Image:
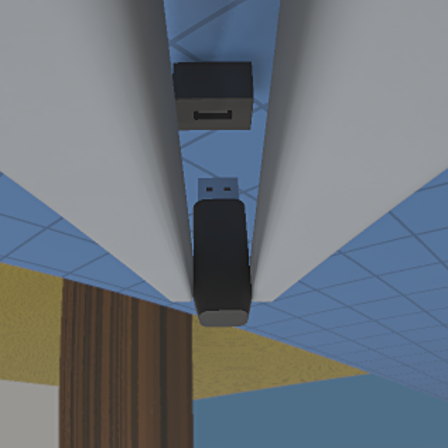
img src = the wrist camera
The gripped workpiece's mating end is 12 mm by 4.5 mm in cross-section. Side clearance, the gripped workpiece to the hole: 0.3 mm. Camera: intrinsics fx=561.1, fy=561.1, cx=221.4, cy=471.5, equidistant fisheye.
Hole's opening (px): (213, 115)
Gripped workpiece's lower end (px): (217, 182)
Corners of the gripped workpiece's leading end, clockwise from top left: (197, 177), (237, 176), (237, 187), (198, 188)
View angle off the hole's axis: 52.0 degrees
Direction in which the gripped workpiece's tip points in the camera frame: [-0.03, -0.94, 0.33]
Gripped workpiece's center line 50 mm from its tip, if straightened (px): (221, 337)
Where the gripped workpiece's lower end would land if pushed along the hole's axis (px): (216, 107)
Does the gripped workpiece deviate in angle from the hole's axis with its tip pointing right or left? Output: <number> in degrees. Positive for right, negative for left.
-0.7
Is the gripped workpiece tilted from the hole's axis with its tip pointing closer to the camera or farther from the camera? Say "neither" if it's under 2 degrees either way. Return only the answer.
Farther
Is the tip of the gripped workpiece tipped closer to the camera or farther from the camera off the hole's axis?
Farther
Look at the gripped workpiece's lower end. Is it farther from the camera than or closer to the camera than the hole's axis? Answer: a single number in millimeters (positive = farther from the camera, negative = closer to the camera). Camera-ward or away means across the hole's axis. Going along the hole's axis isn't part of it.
-4
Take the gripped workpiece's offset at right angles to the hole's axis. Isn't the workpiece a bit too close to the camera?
Yes
